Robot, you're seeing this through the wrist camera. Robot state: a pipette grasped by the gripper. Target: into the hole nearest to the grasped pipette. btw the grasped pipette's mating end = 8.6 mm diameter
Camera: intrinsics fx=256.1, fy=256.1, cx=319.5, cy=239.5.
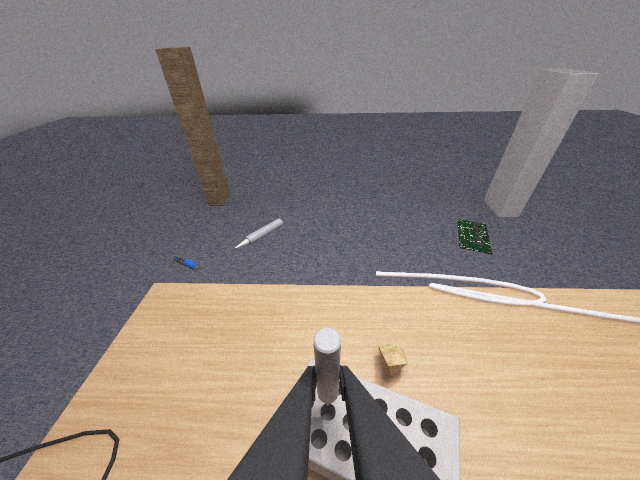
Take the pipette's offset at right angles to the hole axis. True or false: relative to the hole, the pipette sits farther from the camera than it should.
True
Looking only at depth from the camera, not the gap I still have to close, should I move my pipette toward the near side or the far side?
Toward the near side.
